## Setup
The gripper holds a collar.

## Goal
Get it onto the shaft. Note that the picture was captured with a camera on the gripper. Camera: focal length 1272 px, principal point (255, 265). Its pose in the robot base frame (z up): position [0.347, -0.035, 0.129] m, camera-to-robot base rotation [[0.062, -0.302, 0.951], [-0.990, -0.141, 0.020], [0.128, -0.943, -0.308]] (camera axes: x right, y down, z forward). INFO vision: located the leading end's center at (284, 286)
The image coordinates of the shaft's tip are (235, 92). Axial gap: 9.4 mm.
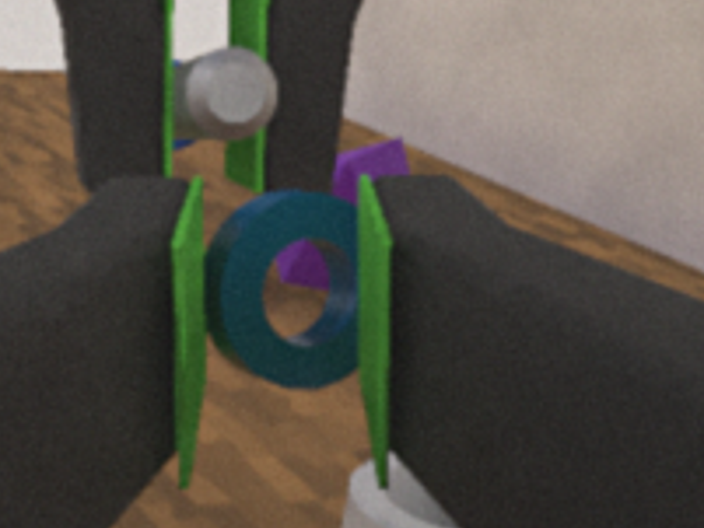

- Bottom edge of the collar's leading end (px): (284, 380)
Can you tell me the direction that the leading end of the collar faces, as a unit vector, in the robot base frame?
[0.85, 0.47, -0.25]
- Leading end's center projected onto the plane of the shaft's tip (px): (262, 275)
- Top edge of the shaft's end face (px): (235, 62)
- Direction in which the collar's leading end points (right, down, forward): [-0.44, -0.09, 0.89]
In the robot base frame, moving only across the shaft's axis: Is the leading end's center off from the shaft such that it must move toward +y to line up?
Yes
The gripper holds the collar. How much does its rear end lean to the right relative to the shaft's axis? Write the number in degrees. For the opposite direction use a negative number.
+14
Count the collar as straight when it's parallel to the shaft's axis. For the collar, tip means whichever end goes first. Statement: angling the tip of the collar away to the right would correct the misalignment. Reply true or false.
true
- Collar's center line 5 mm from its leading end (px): (310, 292)
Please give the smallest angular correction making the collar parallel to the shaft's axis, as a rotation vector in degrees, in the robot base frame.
[-3, -2, -14]
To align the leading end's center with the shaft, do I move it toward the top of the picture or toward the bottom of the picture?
Up
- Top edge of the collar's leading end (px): (284, 190)
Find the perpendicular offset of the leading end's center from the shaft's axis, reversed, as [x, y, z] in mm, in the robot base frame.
[3.0, 5.2, 17.4]
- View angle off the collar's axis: 28°
